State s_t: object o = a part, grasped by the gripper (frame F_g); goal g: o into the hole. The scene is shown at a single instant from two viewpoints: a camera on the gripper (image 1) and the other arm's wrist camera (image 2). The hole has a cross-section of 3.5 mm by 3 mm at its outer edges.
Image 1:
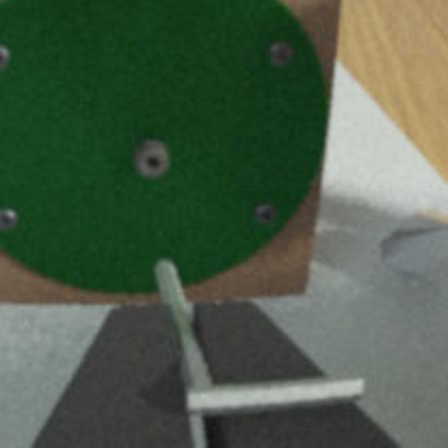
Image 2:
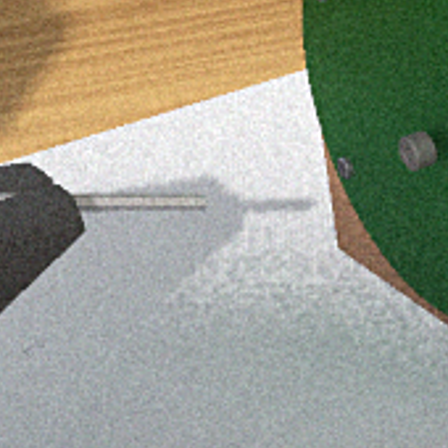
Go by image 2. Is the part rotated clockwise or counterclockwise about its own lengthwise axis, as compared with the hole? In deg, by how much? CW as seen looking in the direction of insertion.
Unclear from this view: somewhere between 9° clockwise and 31° counterclockwise. I'd look again from closer, or from another side.
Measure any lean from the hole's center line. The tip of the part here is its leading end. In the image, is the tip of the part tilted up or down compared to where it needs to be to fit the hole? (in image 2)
down
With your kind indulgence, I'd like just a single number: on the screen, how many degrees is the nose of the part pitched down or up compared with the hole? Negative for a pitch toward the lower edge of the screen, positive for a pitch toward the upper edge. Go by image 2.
-17°
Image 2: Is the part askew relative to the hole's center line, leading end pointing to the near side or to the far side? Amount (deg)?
Far side, 9°
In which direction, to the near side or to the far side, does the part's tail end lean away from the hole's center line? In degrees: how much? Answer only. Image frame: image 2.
Near side, 9°
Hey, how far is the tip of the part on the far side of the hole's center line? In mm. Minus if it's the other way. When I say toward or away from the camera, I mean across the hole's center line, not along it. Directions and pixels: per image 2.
-0.5
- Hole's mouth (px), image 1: [152, 164]
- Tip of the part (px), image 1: [164, 267]
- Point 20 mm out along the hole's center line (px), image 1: [160, 211]
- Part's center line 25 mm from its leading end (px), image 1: [179, 321]
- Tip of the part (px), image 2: [204, 202]
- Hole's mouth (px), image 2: [407, 154]
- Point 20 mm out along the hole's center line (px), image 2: [325, 184]
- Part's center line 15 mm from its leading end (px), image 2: [128, 202]
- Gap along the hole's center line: 44.9 mm
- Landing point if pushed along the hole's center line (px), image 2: [401, 134]
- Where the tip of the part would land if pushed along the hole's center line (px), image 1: [145, 148]
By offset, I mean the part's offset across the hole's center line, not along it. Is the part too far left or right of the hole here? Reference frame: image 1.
left
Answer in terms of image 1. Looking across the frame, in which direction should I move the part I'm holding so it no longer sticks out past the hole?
To the right.
